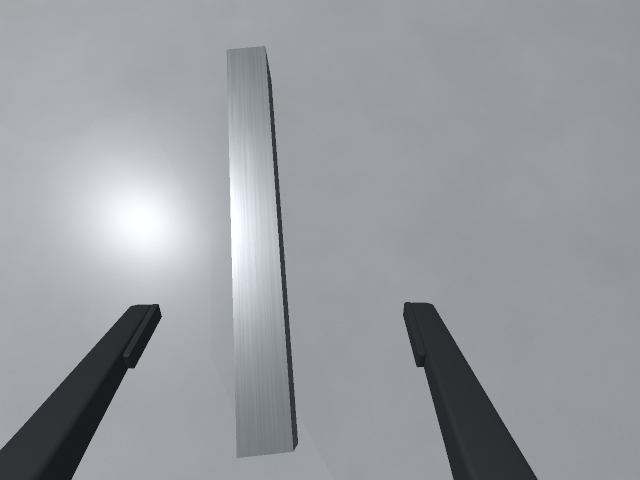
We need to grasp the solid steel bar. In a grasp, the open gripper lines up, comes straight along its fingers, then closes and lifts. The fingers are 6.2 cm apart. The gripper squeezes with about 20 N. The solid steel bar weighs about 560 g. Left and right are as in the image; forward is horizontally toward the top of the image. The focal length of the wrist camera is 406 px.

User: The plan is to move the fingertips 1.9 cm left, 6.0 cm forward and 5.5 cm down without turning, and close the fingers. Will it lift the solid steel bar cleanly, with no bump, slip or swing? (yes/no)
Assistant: yes

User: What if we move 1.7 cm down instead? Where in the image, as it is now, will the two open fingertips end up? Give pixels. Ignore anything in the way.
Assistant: [182, 320] and [393, 319]

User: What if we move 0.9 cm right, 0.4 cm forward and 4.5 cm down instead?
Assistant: [235, 321] and [406, 320]

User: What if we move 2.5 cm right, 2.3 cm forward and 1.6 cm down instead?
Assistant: [269, 246] and [468, 244]

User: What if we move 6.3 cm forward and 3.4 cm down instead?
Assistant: [216, 165] and [376, 163]

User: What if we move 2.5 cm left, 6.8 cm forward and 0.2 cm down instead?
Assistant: [116, 98] and [309, 95]

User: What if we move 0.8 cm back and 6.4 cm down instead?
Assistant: [219, 360] and [376, 360]

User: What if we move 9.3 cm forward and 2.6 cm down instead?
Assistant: [218, 89] and [374, 87]

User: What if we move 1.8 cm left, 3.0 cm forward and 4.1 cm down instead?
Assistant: [165, 252] and [330, 250]
